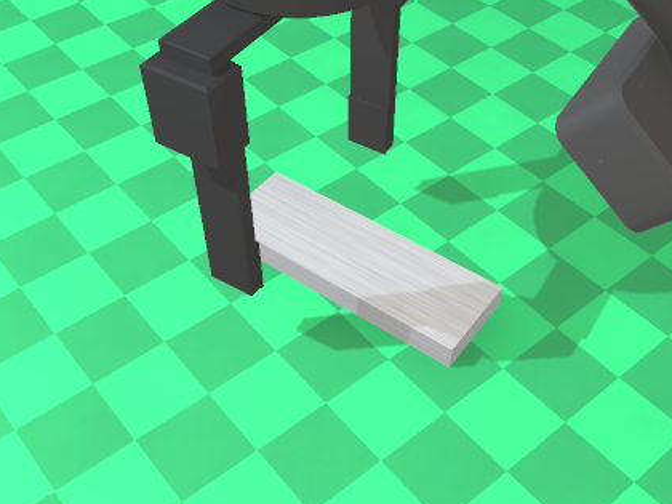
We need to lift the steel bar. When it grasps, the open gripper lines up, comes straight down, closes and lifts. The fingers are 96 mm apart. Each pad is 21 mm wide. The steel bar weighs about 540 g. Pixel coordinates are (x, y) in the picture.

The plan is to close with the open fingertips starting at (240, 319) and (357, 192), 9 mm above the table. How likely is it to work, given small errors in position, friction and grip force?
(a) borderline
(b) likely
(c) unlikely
b
